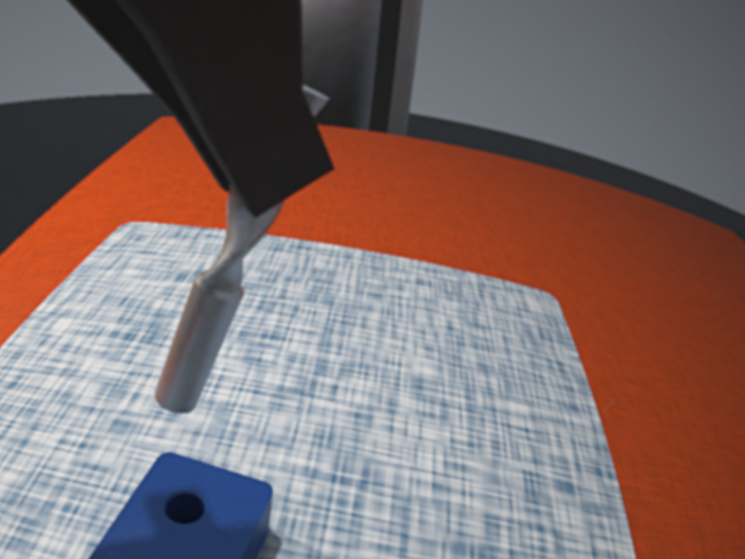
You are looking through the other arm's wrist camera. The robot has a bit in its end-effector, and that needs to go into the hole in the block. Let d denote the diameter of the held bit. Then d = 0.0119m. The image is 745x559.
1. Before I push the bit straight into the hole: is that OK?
Not yet. Swing the bit's rear end 18° to the left and 4° further from the camera, pivoting on its leading end. Shift the bit 1.2 mm to the right and 1.0 mm further from the camera. Then push it straight in.
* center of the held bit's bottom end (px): (174, 401)
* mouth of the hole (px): (185, 507)
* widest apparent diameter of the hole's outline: 40 px
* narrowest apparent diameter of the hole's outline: 31 px
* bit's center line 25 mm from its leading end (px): (202, 328)
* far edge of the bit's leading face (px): (174, 389)
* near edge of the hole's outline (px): (186, 522)
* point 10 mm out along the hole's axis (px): (184, 486)
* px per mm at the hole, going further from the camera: 2.4

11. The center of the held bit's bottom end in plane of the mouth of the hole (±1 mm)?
no
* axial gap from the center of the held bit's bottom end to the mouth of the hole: 45.8 mm
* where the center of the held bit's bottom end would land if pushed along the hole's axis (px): (182, 509)
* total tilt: 19°
